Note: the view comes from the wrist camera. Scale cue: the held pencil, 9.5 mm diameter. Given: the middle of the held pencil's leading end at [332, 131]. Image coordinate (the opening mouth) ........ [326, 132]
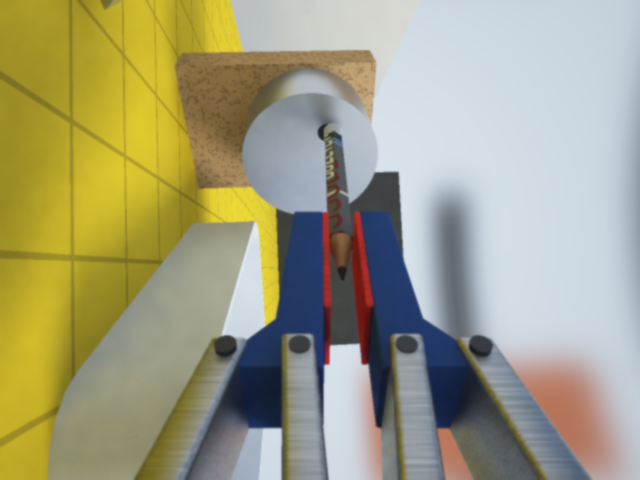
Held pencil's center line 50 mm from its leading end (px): [335, 173]
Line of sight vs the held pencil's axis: 20°
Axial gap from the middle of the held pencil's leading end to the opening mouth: 1 mm
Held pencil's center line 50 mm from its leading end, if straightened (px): [343, 180]
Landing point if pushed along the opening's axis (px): [332, 130]
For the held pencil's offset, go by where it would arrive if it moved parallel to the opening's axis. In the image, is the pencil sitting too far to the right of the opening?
Yes
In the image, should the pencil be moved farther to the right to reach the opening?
No
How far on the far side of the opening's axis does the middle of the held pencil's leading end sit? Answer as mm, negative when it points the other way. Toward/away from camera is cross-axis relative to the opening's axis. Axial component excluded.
0
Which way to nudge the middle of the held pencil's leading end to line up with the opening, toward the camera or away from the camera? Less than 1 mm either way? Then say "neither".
neither
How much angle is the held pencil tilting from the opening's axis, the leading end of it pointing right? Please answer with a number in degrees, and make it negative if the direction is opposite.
3
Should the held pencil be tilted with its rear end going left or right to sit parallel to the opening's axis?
Right
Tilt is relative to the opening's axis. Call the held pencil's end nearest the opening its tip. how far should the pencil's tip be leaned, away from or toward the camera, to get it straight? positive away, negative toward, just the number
-5°
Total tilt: 6°
